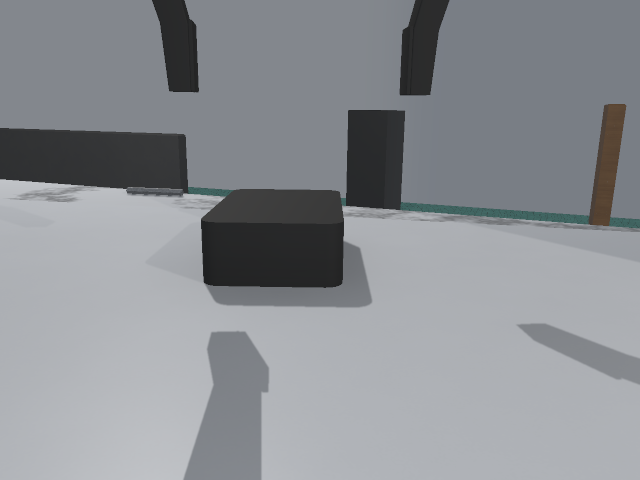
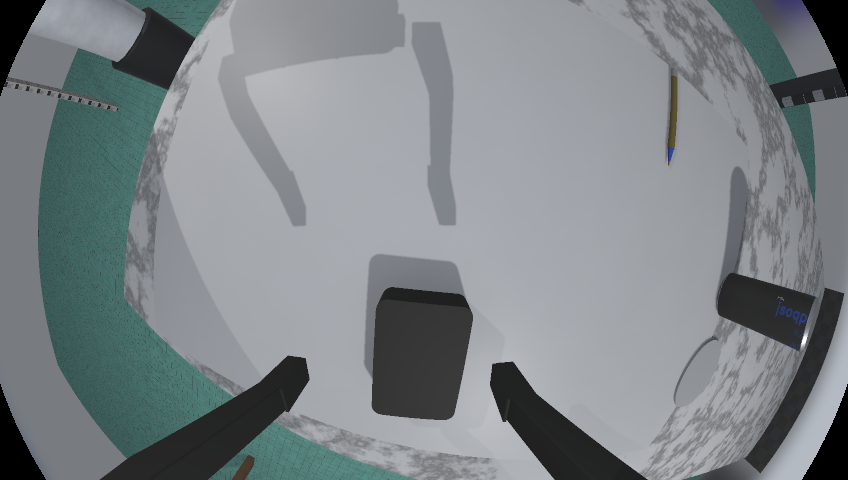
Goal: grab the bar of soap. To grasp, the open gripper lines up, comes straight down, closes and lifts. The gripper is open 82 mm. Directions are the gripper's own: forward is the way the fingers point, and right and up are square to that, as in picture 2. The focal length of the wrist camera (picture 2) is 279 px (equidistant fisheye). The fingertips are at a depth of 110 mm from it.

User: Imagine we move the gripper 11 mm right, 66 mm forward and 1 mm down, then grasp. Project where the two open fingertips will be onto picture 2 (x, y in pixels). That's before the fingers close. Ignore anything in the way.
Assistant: [360, 319] and [485, 319]

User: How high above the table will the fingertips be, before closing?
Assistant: 9 mm

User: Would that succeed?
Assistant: Yes
